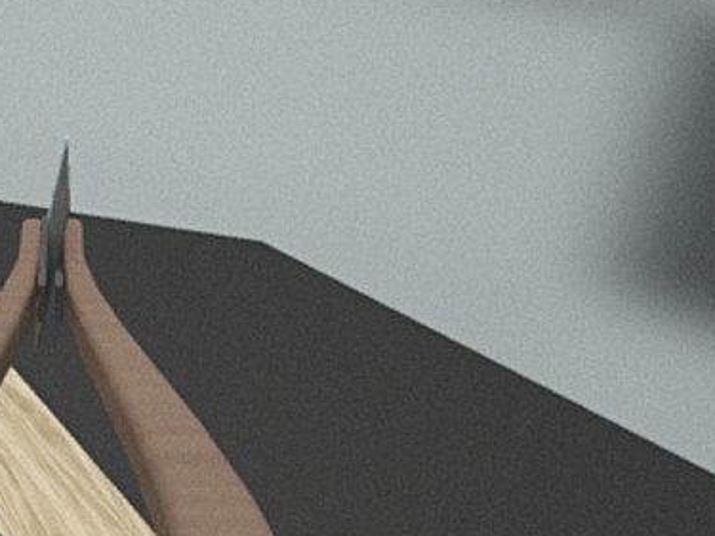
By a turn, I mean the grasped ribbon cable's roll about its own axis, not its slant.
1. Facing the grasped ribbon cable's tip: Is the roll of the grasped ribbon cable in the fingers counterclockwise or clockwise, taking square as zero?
counterclockwise
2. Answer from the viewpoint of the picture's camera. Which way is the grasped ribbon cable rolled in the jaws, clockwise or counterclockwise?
clockwise
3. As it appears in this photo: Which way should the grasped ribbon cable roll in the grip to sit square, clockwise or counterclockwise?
counterclockwise
